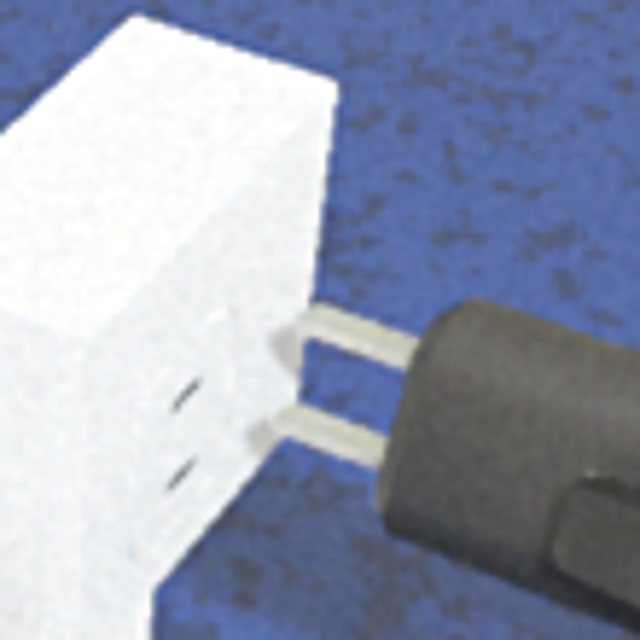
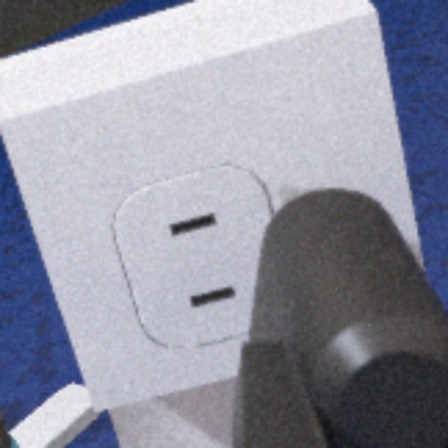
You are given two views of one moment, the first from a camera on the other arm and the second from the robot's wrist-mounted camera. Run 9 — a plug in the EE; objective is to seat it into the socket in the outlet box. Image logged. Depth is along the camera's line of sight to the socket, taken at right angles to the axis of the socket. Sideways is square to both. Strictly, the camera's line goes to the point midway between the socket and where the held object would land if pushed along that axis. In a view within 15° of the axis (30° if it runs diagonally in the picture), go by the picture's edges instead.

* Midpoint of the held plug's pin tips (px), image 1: [289, 364]
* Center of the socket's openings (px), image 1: [182, 436]
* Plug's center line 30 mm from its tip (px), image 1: [529, 453]
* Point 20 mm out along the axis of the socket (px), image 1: [337, 499]
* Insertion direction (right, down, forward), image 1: [-0.81, -0.40, 0.44]
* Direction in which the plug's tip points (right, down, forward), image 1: [-0.81, -0.39, 0.45]
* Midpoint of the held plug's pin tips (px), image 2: [295, 232]
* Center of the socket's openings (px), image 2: [202, 261]
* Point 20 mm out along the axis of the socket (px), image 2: [221, 328]
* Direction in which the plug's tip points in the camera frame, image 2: [0.02, -0.46, 0.89]
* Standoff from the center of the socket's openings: 6 mm
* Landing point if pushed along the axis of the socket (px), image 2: [287, 213]
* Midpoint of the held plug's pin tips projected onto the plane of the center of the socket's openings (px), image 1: [242, 346]
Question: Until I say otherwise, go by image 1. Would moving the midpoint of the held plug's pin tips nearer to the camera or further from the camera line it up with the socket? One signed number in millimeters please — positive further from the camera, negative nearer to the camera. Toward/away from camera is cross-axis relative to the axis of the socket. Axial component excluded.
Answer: -7
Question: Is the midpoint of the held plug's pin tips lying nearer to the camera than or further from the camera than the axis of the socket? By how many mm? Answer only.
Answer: Further, 7 mm
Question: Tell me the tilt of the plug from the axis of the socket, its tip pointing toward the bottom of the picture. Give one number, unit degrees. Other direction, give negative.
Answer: 1
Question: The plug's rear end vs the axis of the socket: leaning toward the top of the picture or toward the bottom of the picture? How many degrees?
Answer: Up, 1 deg
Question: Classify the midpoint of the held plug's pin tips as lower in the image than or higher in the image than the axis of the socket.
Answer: Higher
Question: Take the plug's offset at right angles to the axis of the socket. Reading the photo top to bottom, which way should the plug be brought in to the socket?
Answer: Toward the bottom
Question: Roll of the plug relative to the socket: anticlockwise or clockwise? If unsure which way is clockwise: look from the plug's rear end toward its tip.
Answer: Clockwise
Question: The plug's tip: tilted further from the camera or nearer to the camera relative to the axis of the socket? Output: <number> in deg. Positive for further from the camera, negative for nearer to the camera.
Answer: 1
